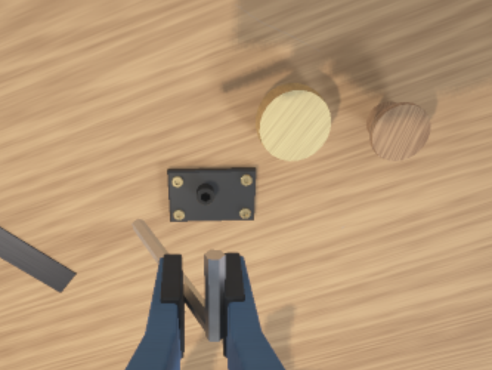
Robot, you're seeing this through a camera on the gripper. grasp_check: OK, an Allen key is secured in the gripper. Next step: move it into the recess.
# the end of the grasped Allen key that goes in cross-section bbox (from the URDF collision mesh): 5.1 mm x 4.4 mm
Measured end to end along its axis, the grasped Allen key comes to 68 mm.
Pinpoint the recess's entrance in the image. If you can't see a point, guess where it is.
[205, 197]
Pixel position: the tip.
[138, 224]
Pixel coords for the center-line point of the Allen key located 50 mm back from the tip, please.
[191, 297]
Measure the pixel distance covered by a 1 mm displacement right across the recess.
1.8
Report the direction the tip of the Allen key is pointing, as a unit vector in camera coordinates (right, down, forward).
[-0.40, -0.47, 0.79]
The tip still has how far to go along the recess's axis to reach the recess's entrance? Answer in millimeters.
82.1 mm
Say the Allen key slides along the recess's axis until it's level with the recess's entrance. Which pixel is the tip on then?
[154, 150]
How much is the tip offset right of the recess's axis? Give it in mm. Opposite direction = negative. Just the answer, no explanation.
-28.9
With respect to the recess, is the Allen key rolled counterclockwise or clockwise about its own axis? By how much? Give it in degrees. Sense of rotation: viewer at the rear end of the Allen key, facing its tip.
Hard to tell from this view: somewhere between 30° clockwise and 10° counterclockwise. A closer look or another angle would help.
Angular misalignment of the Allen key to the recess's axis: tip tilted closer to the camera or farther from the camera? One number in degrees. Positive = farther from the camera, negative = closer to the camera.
2
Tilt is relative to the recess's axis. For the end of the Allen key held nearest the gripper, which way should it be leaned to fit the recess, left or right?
left
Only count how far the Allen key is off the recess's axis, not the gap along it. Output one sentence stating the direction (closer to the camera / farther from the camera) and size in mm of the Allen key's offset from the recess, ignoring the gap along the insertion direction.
The Allen key is 24.0 mm closer to the camera.
